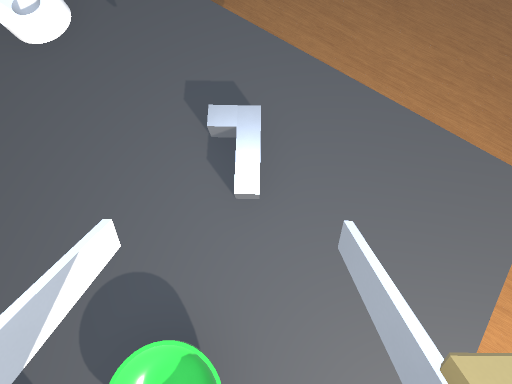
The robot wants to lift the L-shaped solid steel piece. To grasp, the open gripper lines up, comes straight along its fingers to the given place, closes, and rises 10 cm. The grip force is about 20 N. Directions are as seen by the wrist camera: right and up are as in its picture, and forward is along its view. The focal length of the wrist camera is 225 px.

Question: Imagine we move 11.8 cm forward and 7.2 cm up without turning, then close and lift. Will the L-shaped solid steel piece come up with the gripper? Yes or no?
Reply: No
